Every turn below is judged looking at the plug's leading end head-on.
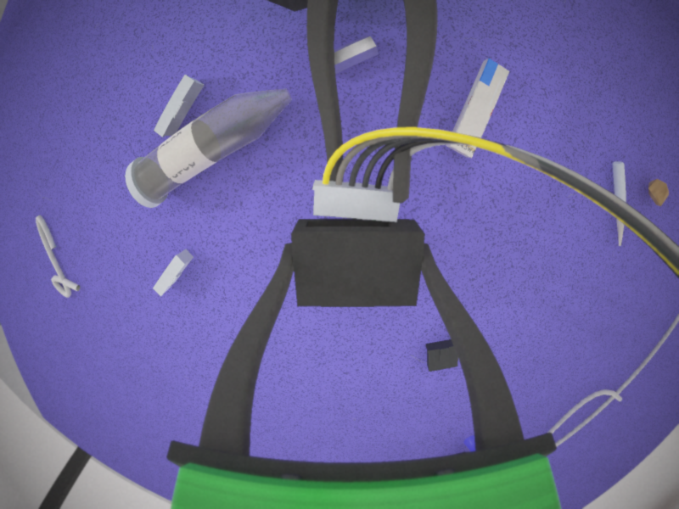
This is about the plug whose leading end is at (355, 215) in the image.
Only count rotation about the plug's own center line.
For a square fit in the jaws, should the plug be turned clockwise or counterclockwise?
Counterclockwise

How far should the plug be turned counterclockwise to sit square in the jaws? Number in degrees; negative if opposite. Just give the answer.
29
